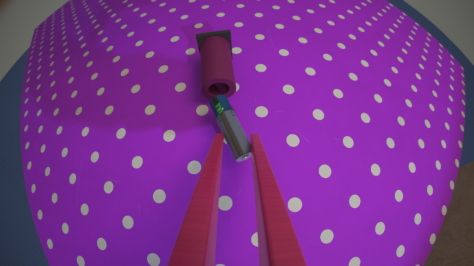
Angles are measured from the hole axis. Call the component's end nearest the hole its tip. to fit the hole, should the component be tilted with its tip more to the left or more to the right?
right

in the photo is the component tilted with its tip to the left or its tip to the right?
left

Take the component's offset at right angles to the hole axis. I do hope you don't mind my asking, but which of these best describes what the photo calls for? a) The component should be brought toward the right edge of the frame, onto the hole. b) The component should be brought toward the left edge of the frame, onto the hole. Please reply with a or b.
a

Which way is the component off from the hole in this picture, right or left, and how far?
Left, 1.5 mm
